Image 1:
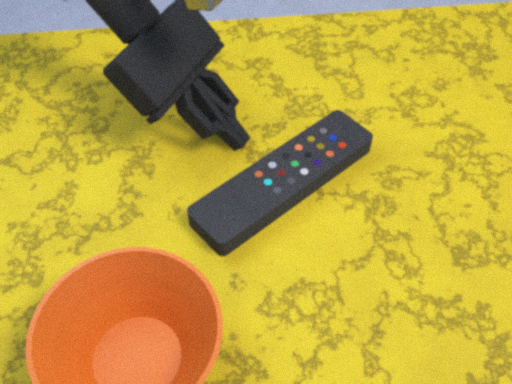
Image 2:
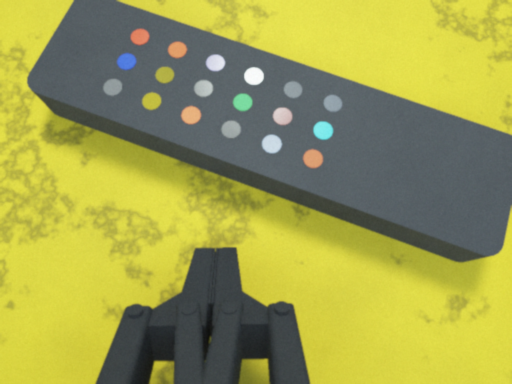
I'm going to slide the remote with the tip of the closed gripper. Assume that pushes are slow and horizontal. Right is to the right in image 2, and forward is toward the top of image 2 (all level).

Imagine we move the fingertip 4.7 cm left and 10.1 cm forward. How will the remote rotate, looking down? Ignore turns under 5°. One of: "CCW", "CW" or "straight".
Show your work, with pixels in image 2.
The push goes from (216, 263) to (114, 29).
In image 2, it goes mostly up.
The center of mass is at (271, 124). Projected to the push's height, it's at (270, 128).
The push's line passes left of the center of mass.
Pushing up, left of the center of mass, turns it clockwise.
Answer: CW
